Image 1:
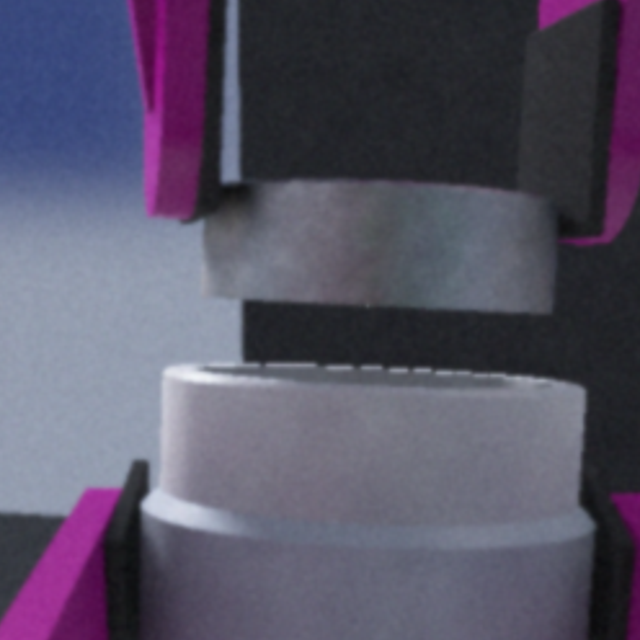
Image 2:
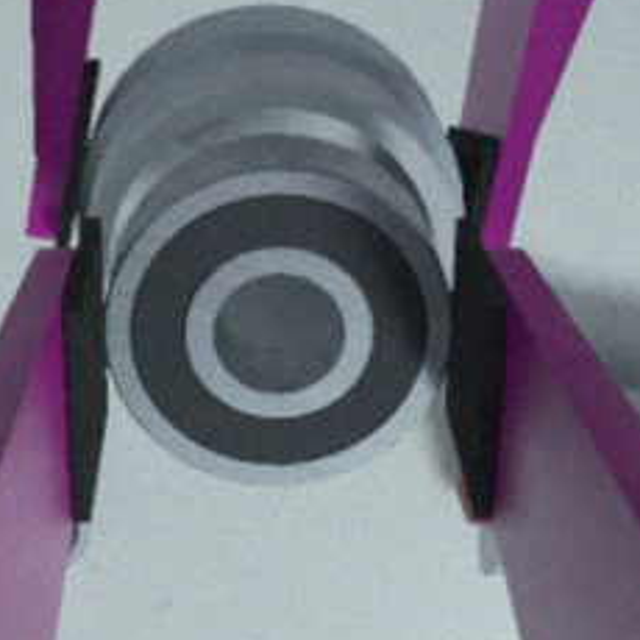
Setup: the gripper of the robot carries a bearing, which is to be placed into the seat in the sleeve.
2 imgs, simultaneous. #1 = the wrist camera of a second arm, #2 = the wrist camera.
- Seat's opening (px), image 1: [374, 376]
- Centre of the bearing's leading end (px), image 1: [376, 305]
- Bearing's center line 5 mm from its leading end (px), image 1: [379, 244]
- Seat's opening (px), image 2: [273, 265]
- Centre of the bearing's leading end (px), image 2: [276, 291]
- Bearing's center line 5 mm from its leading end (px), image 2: [277, 315]
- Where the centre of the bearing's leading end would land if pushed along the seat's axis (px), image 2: [274, 266]
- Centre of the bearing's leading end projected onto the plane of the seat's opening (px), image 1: [372, 376]
